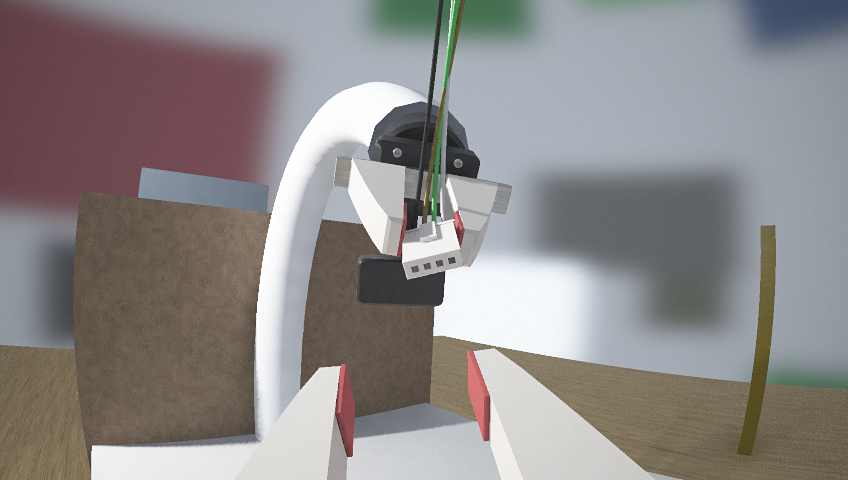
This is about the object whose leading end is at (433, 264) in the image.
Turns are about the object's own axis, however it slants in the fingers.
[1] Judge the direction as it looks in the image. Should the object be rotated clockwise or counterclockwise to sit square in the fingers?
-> Clockwise
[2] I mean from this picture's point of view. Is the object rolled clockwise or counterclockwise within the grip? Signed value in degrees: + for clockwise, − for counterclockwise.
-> -24.5
